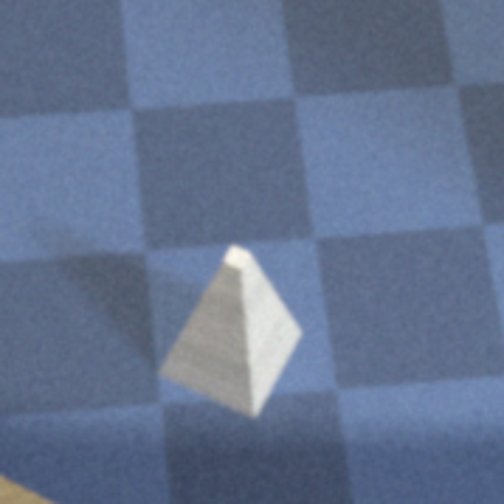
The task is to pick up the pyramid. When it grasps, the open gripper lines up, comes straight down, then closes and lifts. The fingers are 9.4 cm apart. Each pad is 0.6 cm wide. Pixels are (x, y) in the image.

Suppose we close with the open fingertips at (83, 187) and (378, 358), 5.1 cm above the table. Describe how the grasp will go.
It's held firmly, and lifts cleanly.
